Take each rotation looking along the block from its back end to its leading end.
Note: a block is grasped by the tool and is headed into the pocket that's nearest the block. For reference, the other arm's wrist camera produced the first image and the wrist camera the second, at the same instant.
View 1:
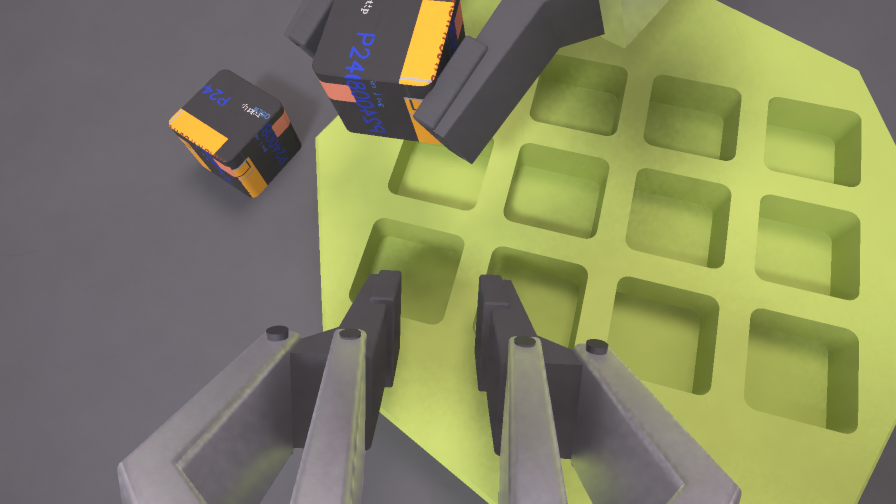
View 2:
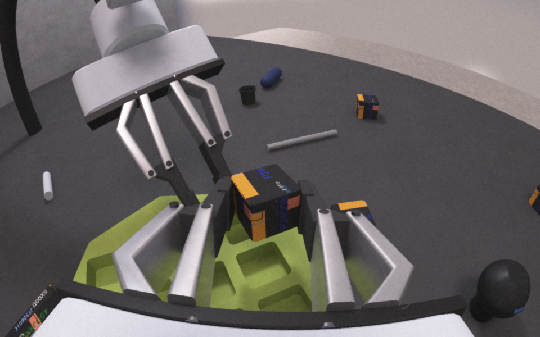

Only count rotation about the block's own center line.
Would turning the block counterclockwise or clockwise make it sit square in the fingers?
Clockwise
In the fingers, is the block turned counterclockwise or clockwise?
Counterclockwise
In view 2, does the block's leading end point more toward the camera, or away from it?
Away
